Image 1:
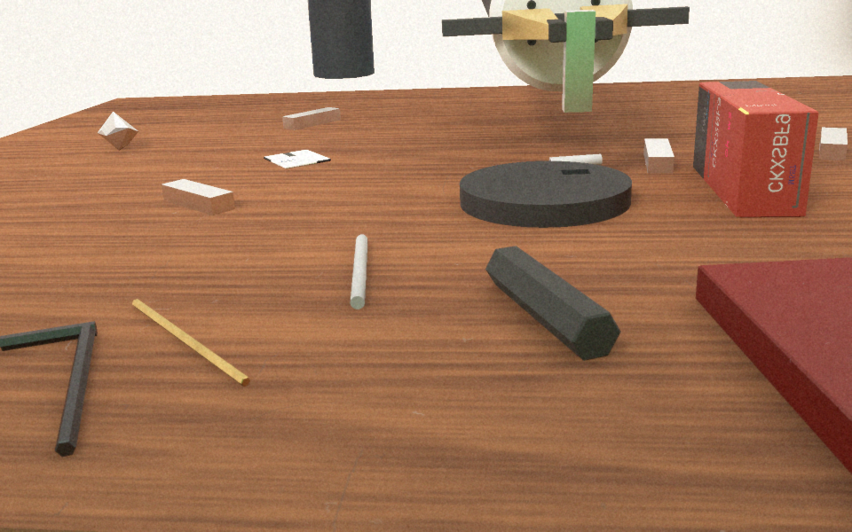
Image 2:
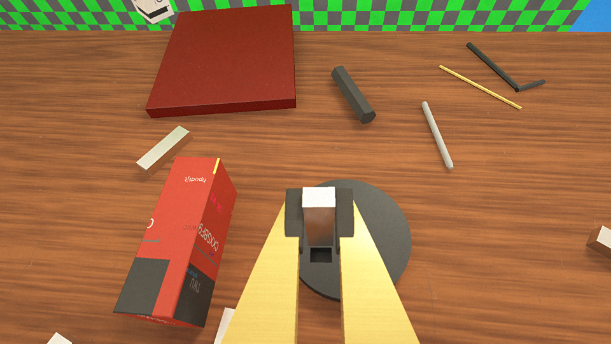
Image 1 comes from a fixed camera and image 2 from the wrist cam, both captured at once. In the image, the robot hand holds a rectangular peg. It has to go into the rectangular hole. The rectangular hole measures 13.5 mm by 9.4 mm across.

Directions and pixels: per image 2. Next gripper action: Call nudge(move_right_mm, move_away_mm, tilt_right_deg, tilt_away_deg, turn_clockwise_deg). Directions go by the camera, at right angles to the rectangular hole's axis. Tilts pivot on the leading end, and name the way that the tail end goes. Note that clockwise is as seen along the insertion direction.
nudge(-0.1, 0.2, 1, 0, 0)
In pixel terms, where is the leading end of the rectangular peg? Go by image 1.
[576, 110]
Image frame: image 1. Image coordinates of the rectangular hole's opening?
[575, 171]
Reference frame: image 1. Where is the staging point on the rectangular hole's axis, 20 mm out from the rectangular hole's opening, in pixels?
[576, 131]
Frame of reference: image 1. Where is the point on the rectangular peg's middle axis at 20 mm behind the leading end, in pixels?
[578, 68]
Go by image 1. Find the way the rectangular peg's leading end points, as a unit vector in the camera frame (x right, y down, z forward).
[0.03, 0.93, 0.35]
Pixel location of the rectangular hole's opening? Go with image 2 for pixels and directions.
[320, 254]
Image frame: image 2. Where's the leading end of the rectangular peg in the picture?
[320, 237]
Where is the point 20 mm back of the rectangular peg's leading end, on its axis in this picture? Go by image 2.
[319, 222]
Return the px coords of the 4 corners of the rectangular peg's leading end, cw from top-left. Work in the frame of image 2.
[308, 229], [332, 229], [333, 245], [308, 245]
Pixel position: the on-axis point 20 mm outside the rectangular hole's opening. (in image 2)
[320, 243]
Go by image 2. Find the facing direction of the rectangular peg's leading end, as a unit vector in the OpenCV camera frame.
[0.06, 0.55, 0.83]
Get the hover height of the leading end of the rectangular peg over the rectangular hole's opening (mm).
30
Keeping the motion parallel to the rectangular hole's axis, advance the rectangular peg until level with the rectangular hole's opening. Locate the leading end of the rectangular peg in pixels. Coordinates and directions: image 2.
[320, 255]
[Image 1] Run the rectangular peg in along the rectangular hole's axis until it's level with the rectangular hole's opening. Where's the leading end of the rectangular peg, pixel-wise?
[575, 171]
